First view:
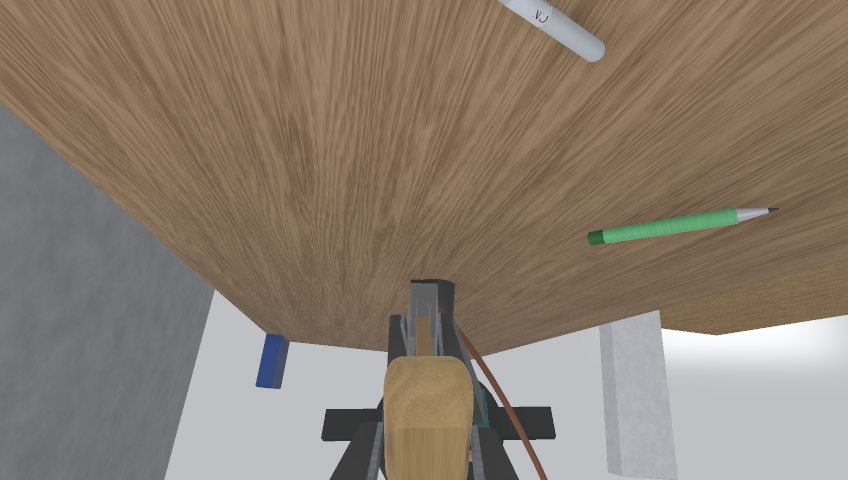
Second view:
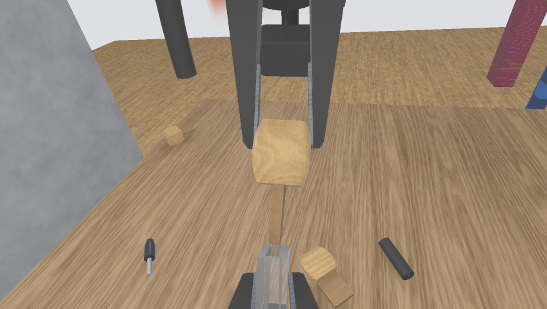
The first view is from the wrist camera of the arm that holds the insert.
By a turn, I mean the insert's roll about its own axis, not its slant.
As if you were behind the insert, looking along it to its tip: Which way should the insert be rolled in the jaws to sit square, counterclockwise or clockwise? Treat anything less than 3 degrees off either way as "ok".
ok

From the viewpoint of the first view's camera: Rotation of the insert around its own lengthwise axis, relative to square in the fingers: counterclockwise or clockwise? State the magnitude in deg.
0 degrees
